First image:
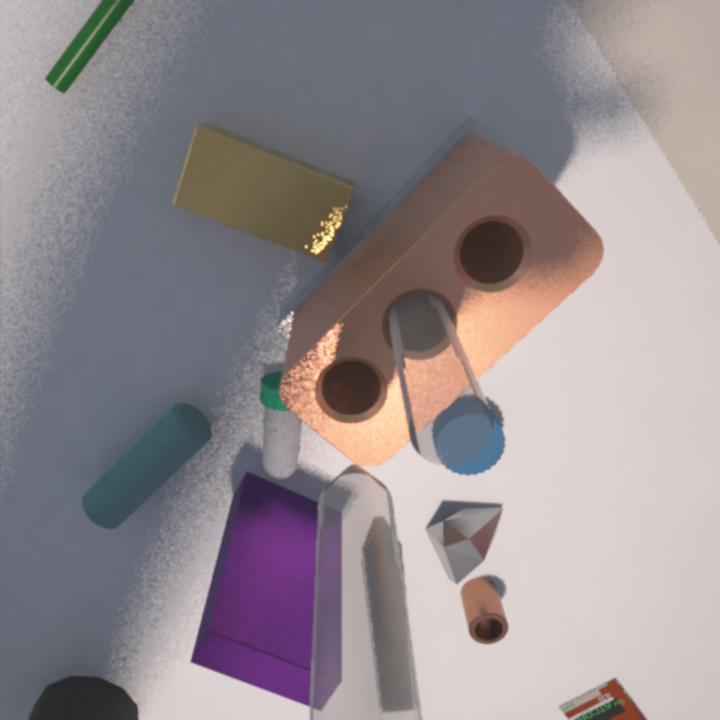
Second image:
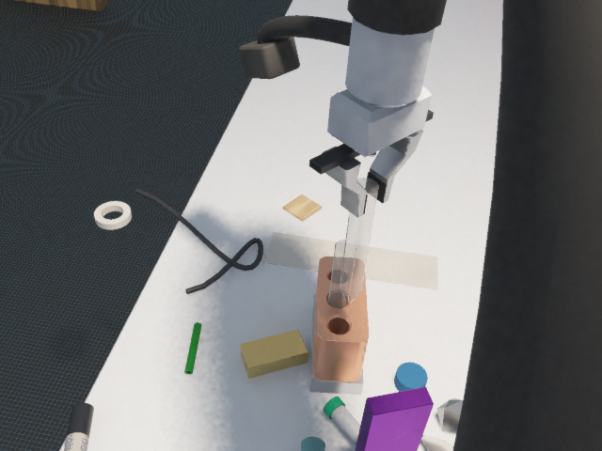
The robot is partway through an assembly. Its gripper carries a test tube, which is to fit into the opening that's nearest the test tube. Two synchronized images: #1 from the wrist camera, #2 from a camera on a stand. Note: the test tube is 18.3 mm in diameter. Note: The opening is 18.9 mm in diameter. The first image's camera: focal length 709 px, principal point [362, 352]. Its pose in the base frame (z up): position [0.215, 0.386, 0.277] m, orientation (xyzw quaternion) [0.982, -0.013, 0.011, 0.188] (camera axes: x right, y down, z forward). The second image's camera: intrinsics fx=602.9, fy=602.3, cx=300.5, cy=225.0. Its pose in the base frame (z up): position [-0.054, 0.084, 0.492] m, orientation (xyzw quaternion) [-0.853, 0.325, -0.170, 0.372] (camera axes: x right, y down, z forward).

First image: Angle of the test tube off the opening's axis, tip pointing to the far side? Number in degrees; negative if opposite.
1
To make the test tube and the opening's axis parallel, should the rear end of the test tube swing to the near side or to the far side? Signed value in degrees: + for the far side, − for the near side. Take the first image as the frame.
1
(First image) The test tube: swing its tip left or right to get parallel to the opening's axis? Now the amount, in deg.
0°
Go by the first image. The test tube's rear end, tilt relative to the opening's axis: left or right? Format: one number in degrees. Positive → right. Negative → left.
0
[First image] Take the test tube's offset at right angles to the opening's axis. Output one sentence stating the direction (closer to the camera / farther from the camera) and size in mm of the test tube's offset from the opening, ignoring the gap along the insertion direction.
The test tube is 7 mm farther from the camera.
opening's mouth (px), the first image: [351, 391]
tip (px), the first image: [354, 471]
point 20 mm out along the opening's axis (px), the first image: [352, 420]
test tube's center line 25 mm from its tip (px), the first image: [356, 526]
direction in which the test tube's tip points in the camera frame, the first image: [-0.04, -0.36, 0.93]
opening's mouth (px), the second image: [338, 324]
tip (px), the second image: [348, 301]
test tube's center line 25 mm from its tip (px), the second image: [351, 280]
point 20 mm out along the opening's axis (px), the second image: [341, 309]
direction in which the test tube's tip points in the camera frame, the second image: [-0.05, 0.76, 0.65]
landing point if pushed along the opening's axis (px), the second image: [344, 329]
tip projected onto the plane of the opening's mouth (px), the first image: [352, 410]
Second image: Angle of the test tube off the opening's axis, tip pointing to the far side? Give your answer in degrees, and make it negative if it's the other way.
-1
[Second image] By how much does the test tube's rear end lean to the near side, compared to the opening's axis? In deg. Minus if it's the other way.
-1
